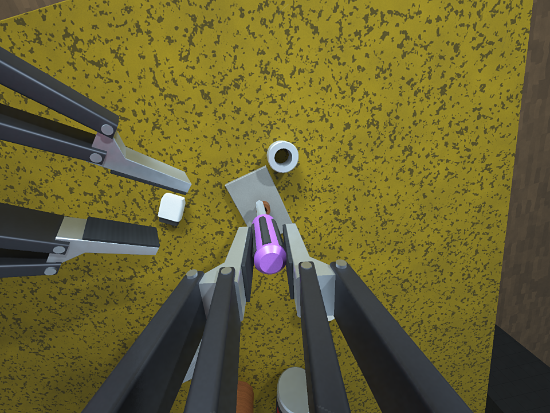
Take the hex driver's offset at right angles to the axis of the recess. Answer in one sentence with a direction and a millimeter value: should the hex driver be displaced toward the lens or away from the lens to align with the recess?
It should be displaced 9.0 mm away from the lens.

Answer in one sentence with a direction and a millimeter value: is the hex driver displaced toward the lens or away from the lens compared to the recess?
It is displaced 9.0 mm toward the lens.

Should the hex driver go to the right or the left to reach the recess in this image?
The right

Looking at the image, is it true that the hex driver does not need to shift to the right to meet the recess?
No

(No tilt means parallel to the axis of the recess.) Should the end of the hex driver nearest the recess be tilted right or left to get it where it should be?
right

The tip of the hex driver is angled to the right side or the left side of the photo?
It is angled to the left side.
